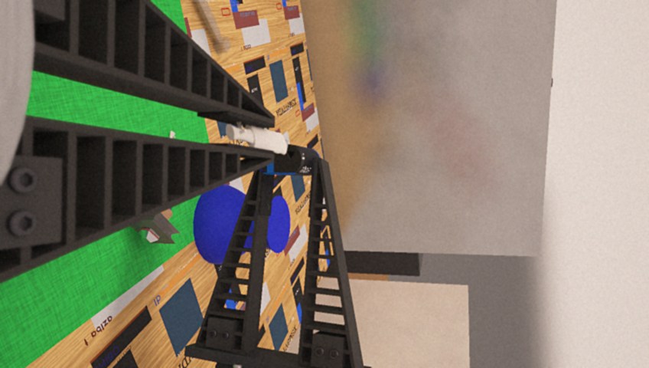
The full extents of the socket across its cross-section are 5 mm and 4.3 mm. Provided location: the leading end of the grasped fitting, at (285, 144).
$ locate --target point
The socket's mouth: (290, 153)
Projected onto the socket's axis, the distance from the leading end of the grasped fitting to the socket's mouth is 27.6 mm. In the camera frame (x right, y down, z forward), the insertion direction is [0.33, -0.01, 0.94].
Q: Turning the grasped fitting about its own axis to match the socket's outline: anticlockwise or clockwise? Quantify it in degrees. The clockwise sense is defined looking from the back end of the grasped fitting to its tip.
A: Unclear from this view: probably between 27 degrees clockwise and 6 degrees anticlockwise. A closer look or another angle would help.

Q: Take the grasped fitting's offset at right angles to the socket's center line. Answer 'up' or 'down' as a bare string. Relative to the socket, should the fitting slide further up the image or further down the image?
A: down

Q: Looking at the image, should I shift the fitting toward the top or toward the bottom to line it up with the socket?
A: Shift it toward the bottom of the image.

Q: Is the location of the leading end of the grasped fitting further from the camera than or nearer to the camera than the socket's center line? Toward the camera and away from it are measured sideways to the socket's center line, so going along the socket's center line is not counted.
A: nearer

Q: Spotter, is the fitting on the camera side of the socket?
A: Yes

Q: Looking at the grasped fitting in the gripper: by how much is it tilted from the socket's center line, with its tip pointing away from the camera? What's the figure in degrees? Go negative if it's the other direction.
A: 1
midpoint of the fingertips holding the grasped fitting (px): (260, 139)
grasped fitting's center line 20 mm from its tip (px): (266, 140)
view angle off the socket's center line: 25 degrees
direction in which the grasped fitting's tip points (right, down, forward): [0.31, -0.01, 0.95]
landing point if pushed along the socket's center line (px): (307, 149)
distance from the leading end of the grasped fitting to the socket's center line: 10 mm
